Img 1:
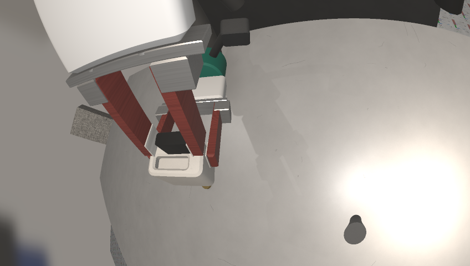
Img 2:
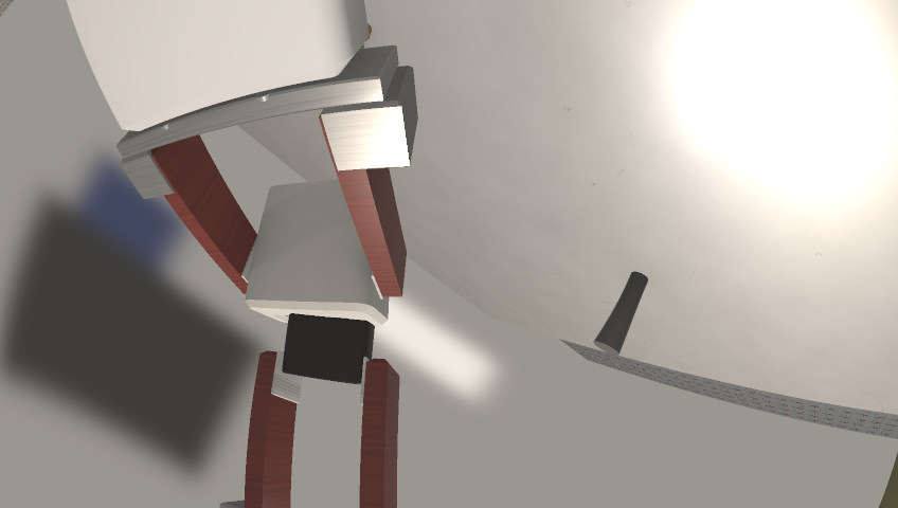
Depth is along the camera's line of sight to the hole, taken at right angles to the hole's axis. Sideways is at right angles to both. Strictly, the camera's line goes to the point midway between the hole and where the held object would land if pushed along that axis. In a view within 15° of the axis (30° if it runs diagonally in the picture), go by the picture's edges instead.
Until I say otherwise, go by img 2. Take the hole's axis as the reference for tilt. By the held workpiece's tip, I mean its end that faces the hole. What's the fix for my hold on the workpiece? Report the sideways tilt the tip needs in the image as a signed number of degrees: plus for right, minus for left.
-2.9°
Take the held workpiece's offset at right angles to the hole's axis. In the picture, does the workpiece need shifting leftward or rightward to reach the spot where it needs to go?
It needs shifting leftward.
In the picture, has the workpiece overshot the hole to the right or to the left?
It has overshot to the right.
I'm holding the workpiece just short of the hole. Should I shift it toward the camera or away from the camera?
I should shift it away from the camera.
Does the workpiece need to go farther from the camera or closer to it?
Farther from the camera, by 16.5 mm.
